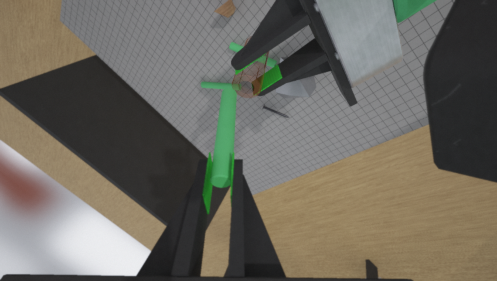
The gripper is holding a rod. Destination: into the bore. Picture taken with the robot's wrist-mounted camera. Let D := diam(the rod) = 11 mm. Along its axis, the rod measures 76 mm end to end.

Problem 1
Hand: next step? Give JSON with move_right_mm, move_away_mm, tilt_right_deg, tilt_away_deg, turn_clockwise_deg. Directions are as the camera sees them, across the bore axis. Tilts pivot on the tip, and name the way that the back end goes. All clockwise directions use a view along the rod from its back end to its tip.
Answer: {"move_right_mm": 10.3, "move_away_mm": -9.8, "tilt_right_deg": -8, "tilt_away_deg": 12, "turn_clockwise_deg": 0}
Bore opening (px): [246, 87]
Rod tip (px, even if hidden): [229, 93]
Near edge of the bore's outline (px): [248, 81]
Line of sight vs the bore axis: 43 degrees
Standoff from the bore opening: 1.3 mm
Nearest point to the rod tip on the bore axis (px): [245, 88]
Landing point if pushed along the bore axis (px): [229, 92]
